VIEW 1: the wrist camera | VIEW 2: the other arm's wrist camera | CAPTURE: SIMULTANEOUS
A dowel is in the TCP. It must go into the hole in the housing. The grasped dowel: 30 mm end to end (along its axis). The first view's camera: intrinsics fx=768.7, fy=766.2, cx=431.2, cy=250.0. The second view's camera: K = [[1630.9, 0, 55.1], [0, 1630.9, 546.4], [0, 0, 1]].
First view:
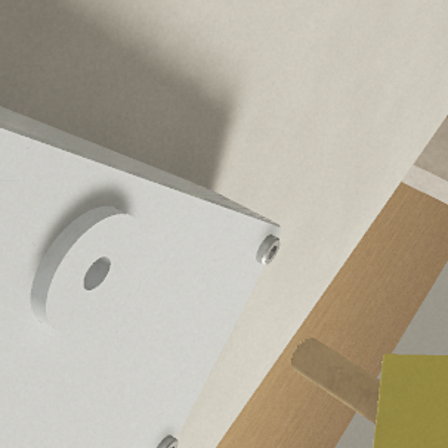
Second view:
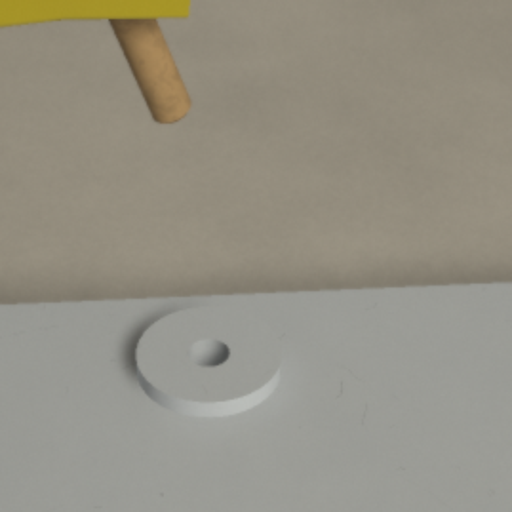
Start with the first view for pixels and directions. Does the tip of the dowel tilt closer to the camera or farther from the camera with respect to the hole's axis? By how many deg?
19° farther

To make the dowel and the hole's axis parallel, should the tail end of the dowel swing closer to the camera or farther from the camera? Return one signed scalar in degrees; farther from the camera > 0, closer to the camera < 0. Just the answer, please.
19

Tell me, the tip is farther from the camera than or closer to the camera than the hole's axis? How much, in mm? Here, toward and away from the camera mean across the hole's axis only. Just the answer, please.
4 mm closer

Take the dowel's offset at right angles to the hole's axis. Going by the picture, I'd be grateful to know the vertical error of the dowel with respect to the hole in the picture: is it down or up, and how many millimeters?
Up, 3 mm

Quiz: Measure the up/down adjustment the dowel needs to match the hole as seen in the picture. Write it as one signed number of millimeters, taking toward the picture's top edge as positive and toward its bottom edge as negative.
-3 mm
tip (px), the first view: (301, 352)
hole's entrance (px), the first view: (97, 273)
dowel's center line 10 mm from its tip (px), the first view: (365, 393)
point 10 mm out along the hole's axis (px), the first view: (162, 309)
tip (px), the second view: (173, 113)
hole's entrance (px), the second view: (208, 352)
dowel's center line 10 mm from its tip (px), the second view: (138, 34)
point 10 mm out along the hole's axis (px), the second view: (209, 284)
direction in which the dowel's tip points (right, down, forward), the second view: [0.40, 0.61, 0.68]
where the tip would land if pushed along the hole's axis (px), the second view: (177, 330)
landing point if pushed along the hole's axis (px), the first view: (96, 241)
